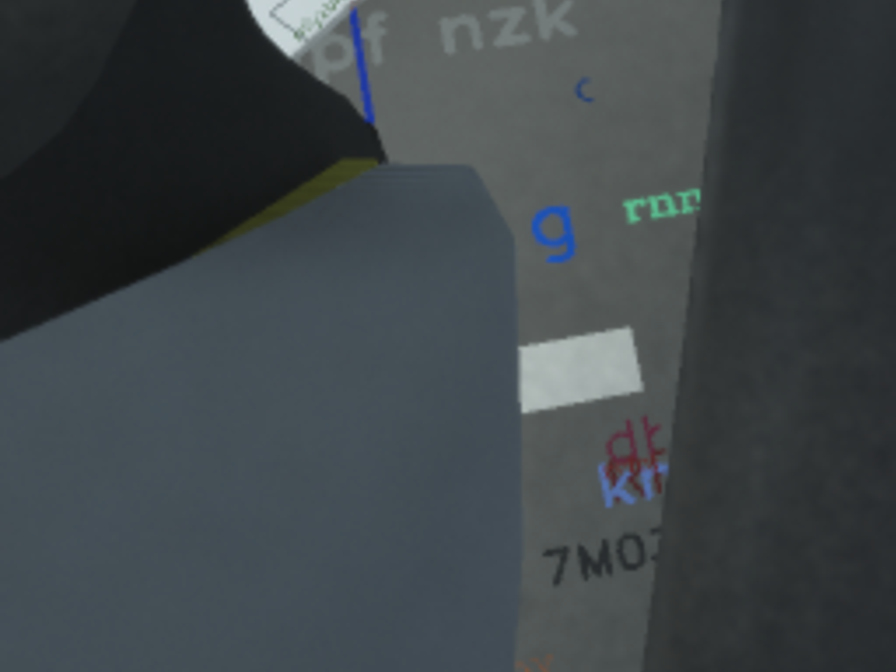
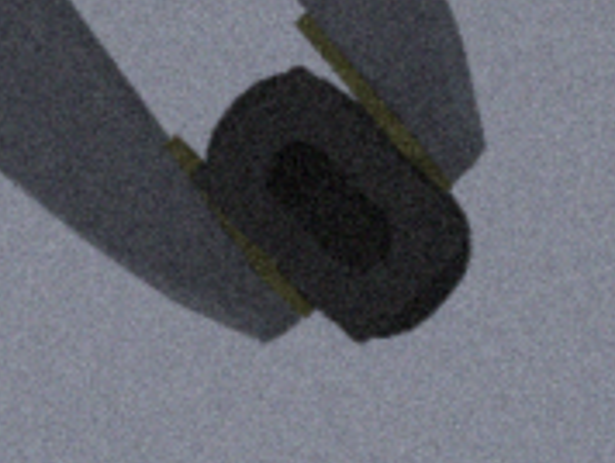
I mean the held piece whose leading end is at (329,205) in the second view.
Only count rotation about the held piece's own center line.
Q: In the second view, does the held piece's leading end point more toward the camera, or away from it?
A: Toward
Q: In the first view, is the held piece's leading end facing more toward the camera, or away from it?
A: Away
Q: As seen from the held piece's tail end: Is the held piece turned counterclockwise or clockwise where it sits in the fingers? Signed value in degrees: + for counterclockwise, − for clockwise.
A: -4
